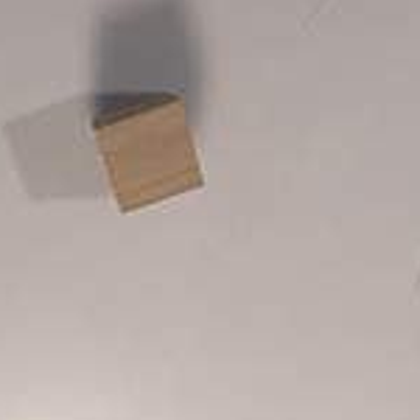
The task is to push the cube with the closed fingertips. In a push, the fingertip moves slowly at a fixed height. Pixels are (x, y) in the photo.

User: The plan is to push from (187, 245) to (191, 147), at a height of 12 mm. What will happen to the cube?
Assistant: It slides, and turns counterclockwise by about 30° (seen from above).
